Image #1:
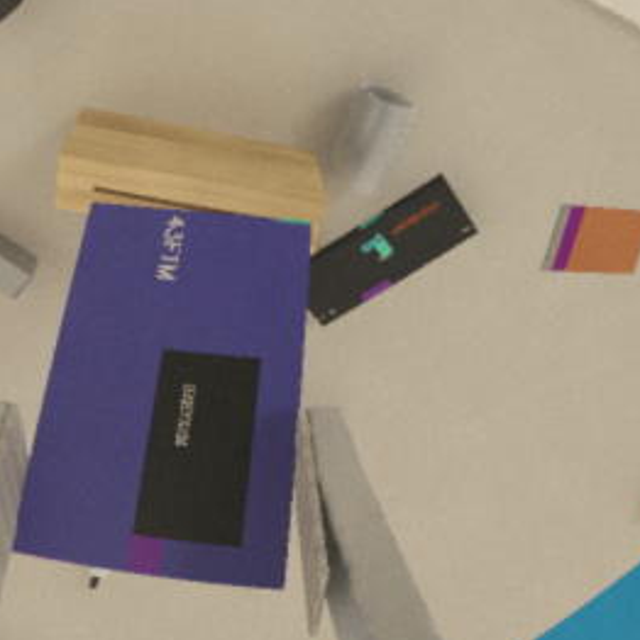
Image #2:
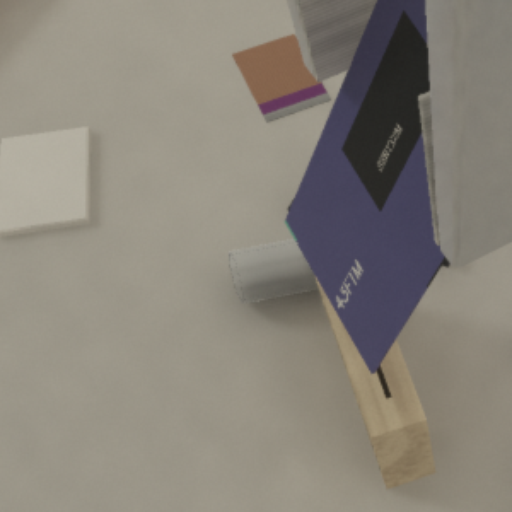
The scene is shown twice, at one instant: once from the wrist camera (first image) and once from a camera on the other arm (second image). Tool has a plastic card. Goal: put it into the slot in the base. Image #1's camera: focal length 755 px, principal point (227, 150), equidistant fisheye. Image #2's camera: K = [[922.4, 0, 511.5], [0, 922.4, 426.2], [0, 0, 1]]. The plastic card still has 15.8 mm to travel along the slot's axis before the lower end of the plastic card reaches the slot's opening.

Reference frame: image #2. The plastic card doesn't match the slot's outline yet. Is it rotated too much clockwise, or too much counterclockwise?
It's rotated too much counterclockwise.

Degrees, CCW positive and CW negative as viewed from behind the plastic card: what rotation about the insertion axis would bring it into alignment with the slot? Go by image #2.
-11°

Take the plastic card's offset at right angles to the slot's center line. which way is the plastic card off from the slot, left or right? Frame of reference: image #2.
left

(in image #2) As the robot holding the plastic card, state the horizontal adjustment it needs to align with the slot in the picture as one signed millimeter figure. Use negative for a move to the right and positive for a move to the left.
-7.2 mm

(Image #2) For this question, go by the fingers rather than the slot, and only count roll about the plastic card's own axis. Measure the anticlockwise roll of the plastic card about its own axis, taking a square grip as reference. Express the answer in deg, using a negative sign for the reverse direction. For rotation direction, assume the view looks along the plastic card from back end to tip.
2

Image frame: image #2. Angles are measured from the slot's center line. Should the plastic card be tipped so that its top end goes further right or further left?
left

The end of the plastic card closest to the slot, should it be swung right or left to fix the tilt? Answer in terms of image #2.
It should be swung right.
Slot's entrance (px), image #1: (195, 207)
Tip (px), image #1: (200, 212)
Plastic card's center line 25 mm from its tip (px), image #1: (185, 303)
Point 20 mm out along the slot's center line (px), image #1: (192, 245)
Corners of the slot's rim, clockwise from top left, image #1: (96, 186), (293, 222), (292, 228), (95, 191)
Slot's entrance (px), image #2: (361, 321)
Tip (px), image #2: (327, 296)
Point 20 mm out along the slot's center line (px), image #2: (350, 280)
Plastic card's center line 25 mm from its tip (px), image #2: (359, 234)
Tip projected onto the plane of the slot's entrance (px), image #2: (337, 327)
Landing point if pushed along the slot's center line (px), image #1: (201, 184)
